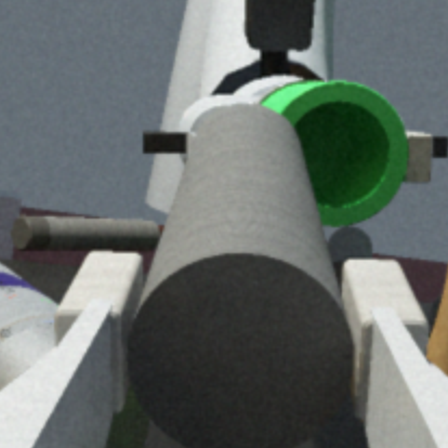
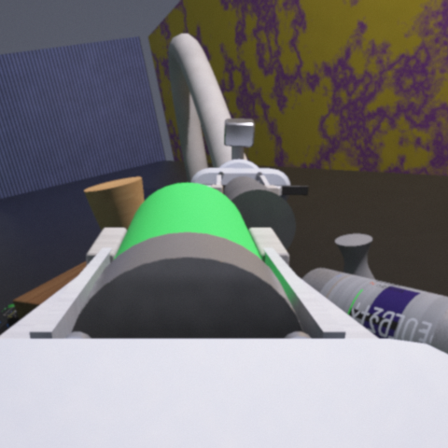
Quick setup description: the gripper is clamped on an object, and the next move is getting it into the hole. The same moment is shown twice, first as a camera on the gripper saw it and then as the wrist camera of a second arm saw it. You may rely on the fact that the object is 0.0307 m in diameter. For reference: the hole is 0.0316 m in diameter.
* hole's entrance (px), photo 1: (337, 155)
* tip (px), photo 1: (246, 158)
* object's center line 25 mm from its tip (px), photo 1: (245, 179)
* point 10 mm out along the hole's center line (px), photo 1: (344, 157)
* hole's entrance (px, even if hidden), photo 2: (187, 239)
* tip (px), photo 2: (257, 226)
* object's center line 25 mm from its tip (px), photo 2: (253, 217)
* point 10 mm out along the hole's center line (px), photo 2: (187, 231)
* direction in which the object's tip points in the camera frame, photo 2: [-0.10, 0.16, -0.98]
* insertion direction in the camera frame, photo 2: [0.00, 0.30, -0.95]
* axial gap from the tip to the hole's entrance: 16.1 mm
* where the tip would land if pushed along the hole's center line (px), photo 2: (265, 240)
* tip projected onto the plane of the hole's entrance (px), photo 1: (240, 154)
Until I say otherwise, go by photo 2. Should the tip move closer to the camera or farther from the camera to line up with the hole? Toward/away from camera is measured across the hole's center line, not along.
closer
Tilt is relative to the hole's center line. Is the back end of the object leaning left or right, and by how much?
Right, 3°
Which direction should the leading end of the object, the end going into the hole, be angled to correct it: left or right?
right
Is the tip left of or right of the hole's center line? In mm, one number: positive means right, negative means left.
+27.5
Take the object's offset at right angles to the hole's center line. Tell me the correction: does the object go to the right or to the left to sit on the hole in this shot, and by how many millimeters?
To the left, 27.5 millimeters
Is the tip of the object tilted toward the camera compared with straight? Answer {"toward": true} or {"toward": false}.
{"toward": true}
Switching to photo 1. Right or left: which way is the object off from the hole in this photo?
It's off to the left.
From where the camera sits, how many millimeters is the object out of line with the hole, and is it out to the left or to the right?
28.8 mm, to the left
